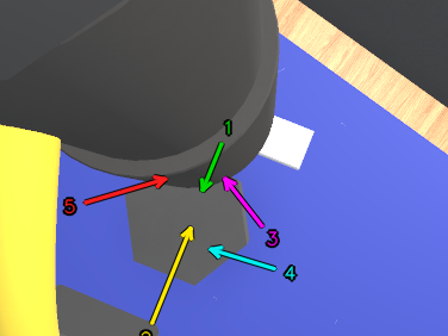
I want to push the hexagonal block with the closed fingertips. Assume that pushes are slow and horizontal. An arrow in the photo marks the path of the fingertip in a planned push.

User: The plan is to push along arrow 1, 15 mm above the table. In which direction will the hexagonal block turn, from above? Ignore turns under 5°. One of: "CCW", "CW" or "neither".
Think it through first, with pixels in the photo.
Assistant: The push goes from (221, 143) to (202, 190).
In the photo, it goes mostly down.
The center of mass is at (191, 219).
The push's line passes through the center of mass.
Pushing down, through the center of mass, slides it with almost no turn.
Answer: neither
